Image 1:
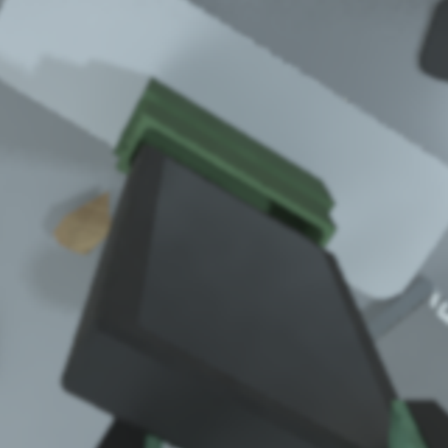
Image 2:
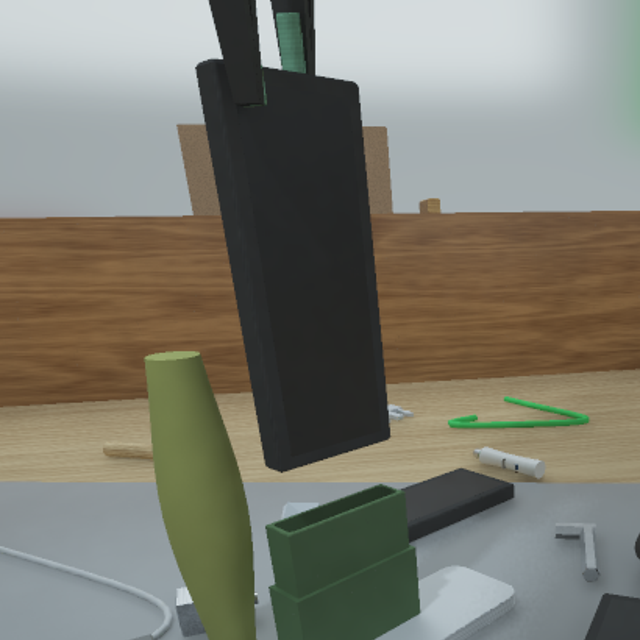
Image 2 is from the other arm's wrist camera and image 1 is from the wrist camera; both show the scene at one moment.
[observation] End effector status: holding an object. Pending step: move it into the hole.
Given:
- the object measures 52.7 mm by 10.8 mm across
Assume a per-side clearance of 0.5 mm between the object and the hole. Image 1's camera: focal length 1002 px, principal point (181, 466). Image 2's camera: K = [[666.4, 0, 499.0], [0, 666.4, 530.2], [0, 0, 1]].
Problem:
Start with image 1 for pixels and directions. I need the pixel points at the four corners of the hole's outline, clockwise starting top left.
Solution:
(147, 123), (328, 231), (303, 270), (124, 166)
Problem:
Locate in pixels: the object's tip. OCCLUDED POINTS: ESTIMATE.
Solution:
(232, 219)
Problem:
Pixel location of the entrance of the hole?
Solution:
(227, 199)
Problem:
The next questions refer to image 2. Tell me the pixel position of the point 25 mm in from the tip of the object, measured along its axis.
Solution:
(323, 388)
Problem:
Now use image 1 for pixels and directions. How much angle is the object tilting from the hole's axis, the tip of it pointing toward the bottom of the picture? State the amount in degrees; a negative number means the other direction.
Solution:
0
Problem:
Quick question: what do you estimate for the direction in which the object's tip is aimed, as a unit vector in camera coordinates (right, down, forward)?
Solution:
[0.02, -0.46, 0.89]
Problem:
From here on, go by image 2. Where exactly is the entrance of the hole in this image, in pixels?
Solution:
(338, 507)
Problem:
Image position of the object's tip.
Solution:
(332, 453)
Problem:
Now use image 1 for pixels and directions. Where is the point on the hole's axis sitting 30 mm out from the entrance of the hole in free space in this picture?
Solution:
(231, 227)
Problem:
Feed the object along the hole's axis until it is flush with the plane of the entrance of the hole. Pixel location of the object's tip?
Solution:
(229, 198)
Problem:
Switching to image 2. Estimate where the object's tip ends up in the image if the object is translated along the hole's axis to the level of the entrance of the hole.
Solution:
(338, 507)
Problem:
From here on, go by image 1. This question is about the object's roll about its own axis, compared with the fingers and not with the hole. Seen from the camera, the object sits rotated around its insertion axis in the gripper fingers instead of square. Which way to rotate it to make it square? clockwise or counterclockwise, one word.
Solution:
counterclockwise
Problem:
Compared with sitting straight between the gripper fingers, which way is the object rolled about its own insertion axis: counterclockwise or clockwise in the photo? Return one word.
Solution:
clockwise
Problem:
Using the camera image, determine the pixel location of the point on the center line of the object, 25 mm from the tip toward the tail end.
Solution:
(235, 247)
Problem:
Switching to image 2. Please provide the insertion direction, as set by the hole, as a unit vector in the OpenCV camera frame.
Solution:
[0.01, 0.91, 0.42]
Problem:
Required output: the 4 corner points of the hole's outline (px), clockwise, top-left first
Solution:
(271, 524), (380, 485), (398, 491), (289, 532)
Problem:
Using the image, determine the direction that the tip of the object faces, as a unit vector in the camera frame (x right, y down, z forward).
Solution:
[0.02, 0.91, 0.42]
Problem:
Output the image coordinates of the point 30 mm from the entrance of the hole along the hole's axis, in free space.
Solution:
(329, 435)
